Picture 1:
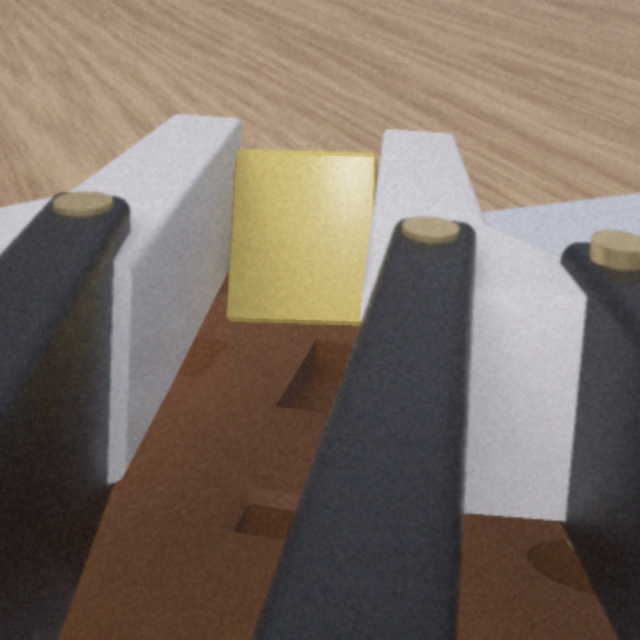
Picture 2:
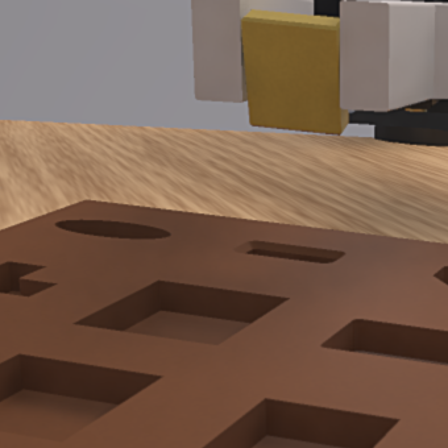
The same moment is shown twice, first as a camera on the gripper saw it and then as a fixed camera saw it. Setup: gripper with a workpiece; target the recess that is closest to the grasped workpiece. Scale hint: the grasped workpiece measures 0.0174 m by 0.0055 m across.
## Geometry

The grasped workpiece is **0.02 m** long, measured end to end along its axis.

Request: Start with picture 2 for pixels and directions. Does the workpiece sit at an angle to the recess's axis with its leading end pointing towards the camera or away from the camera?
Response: away
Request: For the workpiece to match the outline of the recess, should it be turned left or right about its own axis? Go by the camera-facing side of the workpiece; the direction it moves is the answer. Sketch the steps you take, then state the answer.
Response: Across its leading end, its midline runs from (255, 121) to (343, 131)
Matched to the recess, that would run from (258, 119) to (341, 133)
So it's rolled about 8° right
Answer: left
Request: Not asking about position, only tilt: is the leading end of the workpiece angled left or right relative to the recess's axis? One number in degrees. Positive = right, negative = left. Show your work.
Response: Leading end at (299, 126)
20 mm back along its center line: (293, 19)
If it were straight, that would be at (296, 14)
The difference has a component of 3.9 px left
At about 5.74 px/mm, that's 3.9 / 5.74 = 0.7 mm
Its rear end leans asin(0.7 / 20) = 2° that way, so its leading end points right
Answer: 2
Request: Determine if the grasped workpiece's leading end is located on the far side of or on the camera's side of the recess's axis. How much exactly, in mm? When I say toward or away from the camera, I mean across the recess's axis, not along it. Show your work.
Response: Picture 2: leading end at (299, 126), recess at (289, 251)
Picture 1: leading end at (301, 320), recess at (313, 520)
Let g be the gap along the axis, d the offset away from picture 2's camera, and s the offset to the right in picture 2
s ≈ 2.5 mm
In picture 2 it looks 23.2 mm out along the axis: 0.96 g + 0.28 d = 23.2
In picture 1 it looks 21.1 mm out along the axis: 0.84 g - 0.52 d - 0.12 s = 21.1
Solving: g = 24.6 mm, d = -1.4 mm
Answer: camera's side, 1.4 mm
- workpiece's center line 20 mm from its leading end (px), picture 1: (307, 153)
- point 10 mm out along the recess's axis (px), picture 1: (317, 440)
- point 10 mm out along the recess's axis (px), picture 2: (287, 201)
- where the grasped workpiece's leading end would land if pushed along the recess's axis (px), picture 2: (302, 253)
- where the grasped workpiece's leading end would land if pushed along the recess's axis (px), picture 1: (291, 515)
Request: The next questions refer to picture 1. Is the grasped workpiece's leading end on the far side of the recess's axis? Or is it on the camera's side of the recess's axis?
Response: far side
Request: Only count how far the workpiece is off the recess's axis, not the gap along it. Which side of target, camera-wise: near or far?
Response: Far.
